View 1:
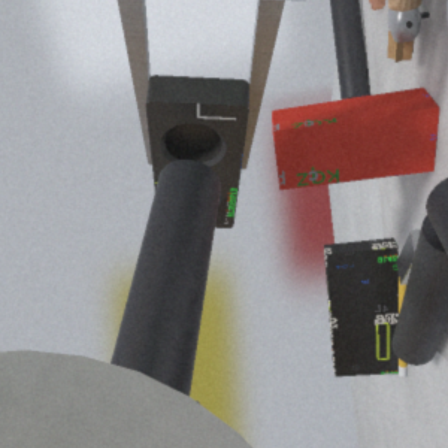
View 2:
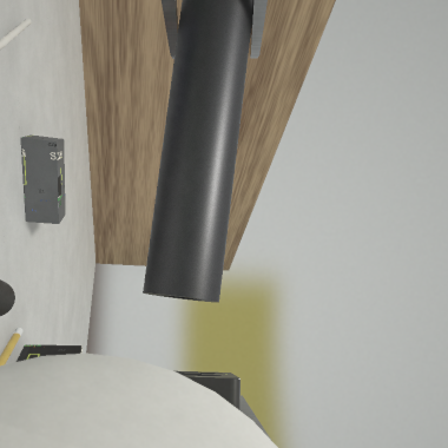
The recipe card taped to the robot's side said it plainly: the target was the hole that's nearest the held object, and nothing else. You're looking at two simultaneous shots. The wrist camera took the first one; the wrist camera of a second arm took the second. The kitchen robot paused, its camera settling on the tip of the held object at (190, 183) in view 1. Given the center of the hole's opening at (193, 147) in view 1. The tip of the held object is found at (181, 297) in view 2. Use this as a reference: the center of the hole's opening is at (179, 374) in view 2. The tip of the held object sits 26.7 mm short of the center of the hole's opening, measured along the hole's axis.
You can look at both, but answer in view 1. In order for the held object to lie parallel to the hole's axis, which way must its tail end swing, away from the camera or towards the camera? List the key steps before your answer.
If it were straight, the held object would be seen about 52° from end-on
It's seen about 46° from end-on
Its tail end leans 52 - 46 = 6° towards the camera, so its tip points away from the camera
Answer: Away
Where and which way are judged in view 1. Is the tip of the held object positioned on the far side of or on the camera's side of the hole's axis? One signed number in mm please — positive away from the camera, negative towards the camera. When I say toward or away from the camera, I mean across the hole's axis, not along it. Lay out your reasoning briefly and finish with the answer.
View 1: tip at (190, 183), hole at (193, 147)
View 2: tip at (181, 297), hole at (179, 374)
Let g be the gap along the axis, d the offset away from view 1's camera, and s the offset to the right in view 1
s ≈ -0.3 mm
In view 1 it looks 15.4 mm out along the axis: 0.75 g + 0.67 d = 15.4
In view 2 it looks 26.5 mm out along the axis: 1.0 g + 0.02 d = 26.5
Solving: g = 26.6 mm, d = -6.8 mm
Answer: -6.8
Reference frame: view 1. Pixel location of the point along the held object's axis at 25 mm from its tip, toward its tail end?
(181, 227)
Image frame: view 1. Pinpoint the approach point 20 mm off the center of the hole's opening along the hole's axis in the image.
(190, 181)
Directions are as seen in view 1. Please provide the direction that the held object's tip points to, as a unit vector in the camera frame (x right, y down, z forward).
[0.12, -0.79, 0.60]
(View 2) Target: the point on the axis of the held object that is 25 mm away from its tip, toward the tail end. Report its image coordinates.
(189, 229)
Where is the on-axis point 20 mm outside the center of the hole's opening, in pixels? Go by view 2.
(182, 318)
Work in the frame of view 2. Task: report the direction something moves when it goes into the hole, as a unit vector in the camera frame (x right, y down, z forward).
[-0.03, 0.98, -0.21]
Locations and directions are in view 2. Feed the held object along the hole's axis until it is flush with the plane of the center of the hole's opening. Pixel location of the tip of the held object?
(177, 374)
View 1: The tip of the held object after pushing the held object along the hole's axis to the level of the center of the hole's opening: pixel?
(193, 137)
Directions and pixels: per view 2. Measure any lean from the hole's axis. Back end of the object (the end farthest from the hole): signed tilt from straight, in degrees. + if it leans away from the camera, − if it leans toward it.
-8°
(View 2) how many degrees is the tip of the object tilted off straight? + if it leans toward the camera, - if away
-8°
